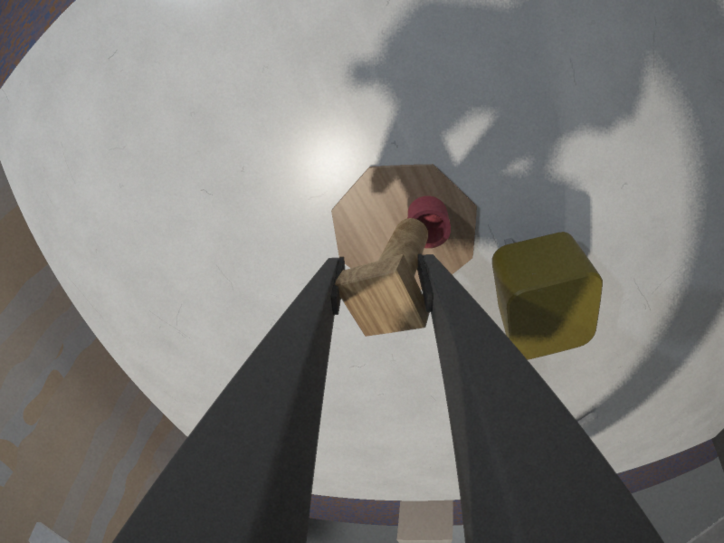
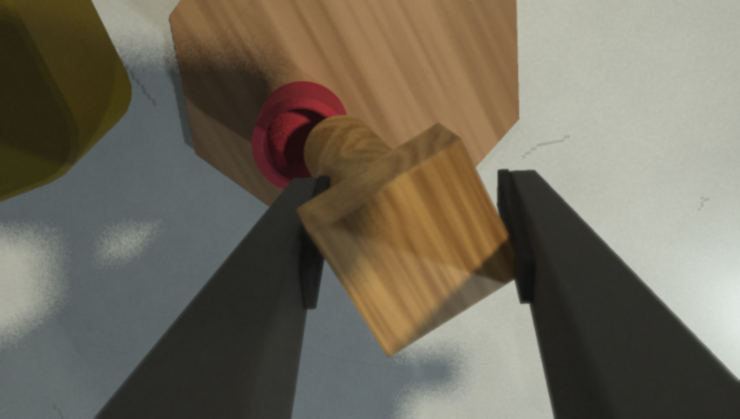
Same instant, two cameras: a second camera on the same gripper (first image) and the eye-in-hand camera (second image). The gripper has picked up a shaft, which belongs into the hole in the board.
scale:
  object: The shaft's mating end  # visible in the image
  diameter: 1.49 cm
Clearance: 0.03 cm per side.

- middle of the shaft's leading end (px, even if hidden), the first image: (412, 231)
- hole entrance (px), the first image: (429, 229)
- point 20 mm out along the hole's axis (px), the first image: (431, 253)
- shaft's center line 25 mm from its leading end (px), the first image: (399, 260)
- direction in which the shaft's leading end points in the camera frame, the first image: [0.33, -0.56, 0.76]
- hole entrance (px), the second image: (301, 146)
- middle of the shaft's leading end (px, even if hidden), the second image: (338, 148)
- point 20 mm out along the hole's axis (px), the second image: (297, 178)
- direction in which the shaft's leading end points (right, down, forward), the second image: [-0.26, -0.34, 0.90]
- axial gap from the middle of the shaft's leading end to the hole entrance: 2.4 mm
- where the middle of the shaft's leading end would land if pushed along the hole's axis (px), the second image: (338, 145)
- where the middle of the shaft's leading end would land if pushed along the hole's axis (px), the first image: (412, 228)

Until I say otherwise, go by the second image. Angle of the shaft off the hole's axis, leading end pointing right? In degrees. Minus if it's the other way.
-11.9

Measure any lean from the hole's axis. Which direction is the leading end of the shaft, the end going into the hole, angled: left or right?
left

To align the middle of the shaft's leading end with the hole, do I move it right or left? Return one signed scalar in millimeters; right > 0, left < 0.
-7.6

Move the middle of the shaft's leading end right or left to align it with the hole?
left

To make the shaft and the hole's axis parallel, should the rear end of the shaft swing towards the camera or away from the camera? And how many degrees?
1.0° away

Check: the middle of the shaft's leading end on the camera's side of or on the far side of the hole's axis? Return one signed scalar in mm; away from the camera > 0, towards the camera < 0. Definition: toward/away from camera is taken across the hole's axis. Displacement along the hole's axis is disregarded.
-0.5

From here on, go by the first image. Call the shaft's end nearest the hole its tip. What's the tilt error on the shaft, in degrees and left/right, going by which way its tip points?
11.9° right

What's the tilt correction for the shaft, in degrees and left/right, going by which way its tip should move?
11.9° left
